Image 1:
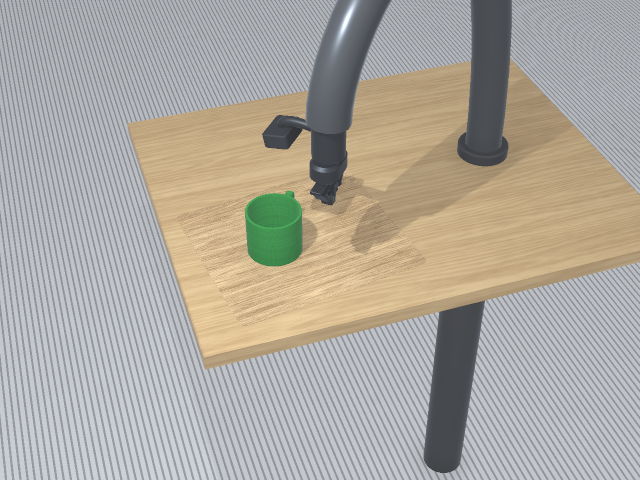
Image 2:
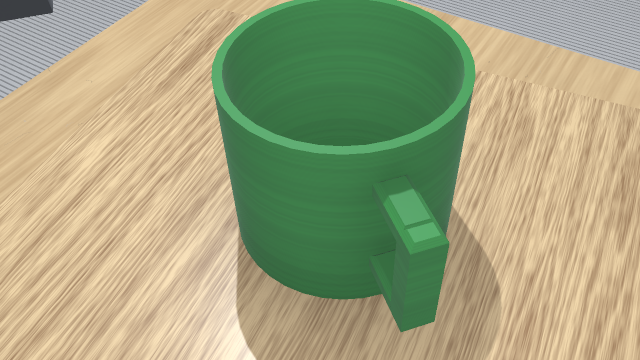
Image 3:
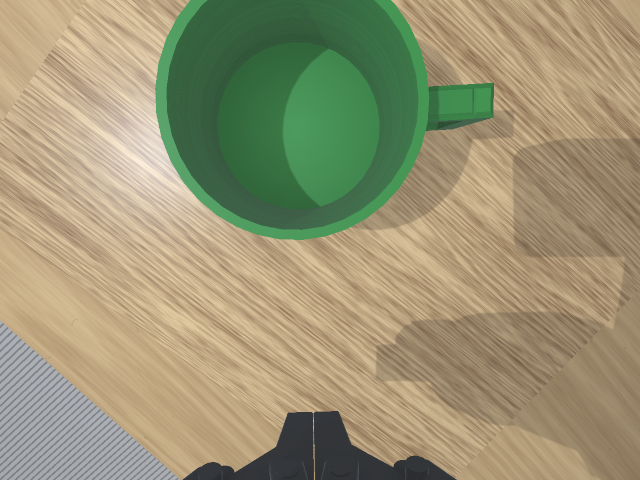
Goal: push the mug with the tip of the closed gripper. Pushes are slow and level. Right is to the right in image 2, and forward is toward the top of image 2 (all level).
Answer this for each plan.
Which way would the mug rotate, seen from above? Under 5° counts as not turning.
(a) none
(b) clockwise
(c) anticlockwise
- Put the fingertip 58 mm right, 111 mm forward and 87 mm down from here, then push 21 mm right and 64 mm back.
a
